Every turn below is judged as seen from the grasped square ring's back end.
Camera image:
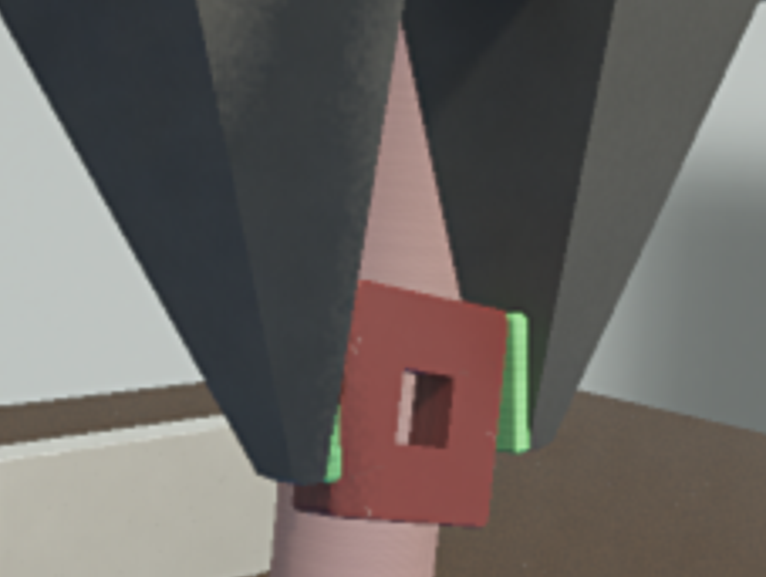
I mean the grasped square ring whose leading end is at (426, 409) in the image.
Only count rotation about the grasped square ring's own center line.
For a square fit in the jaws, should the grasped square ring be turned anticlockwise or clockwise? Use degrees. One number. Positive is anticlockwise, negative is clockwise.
-10

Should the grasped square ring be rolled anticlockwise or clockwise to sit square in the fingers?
clockwise
